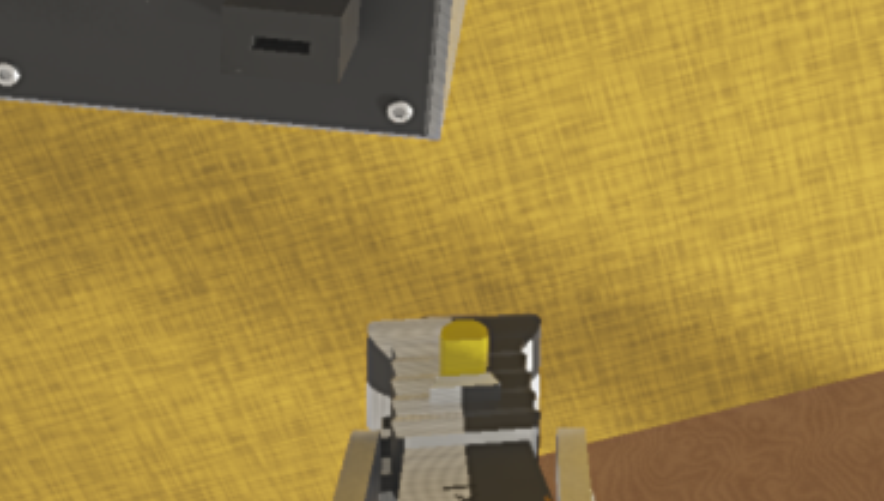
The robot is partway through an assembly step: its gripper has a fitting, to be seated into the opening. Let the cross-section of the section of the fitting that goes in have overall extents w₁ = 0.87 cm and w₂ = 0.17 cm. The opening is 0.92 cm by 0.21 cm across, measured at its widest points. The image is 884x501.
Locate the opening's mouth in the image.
(280, 45)

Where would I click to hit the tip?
(448, 319)

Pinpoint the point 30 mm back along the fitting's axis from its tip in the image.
(462, 453)

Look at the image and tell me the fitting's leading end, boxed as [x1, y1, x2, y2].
[421, 313, 475, 325]

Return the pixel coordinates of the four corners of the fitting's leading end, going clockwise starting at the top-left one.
(421, 315), (475, 313), (475, 322), (421, 325)

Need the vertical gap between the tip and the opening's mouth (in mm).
19.5 mm

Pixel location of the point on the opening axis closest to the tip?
(246, 100)

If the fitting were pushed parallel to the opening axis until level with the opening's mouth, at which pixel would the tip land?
(458, 243)

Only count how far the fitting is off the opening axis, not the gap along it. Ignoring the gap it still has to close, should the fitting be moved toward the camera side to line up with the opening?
Yes

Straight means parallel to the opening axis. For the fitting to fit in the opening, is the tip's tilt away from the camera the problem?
Yes

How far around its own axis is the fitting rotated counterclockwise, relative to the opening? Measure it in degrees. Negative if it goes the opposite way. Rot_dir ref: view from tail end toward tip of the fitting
4

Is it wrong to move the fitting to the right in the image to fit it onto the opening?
Yes

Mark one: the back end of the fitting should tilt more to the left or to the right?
left

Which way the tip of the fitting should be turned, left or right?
It should be turned to the right.
